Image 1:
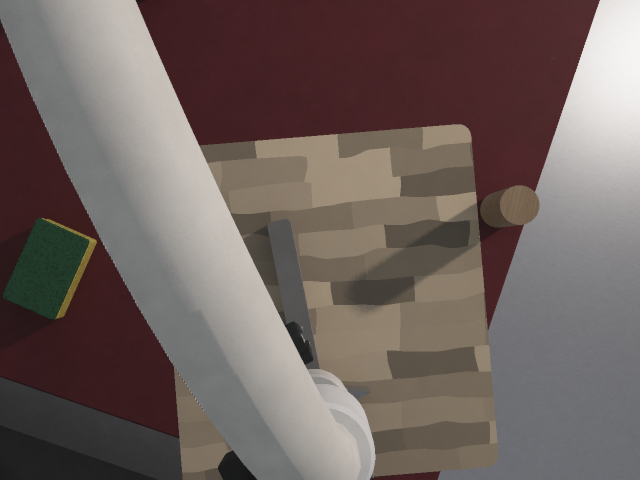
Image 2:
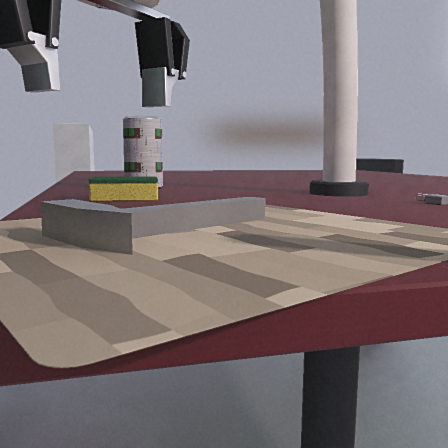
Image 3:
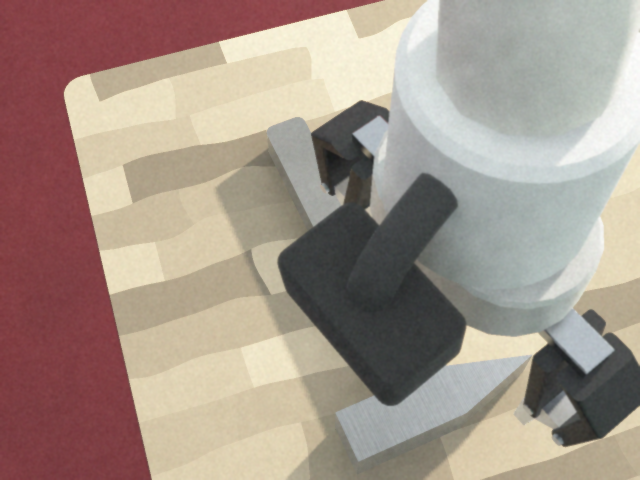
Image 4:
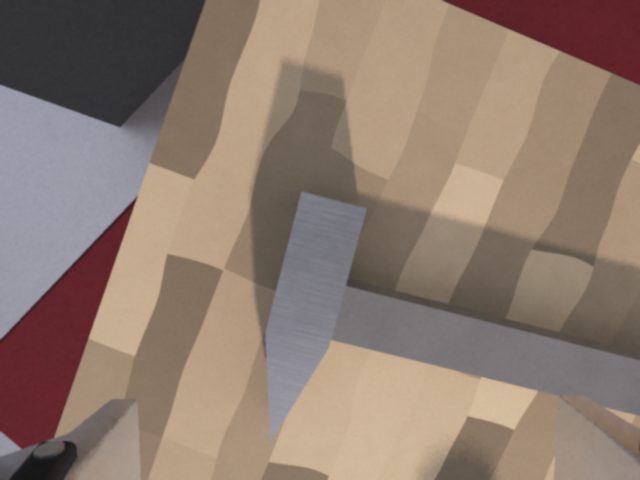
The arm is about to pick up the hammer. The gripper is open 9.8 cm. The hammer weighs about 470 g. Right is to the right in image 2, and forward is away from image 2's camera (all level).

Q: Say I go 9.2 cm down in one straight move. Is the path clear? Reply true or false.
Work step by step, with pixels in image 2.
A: Path of the gripper's tip: [107, 99] to [111, 232]
Height above the table: 9.8 cm to 0.7 cm
After 8.0 cm, a finger hits the hammer at [166, 208].
Answer: false
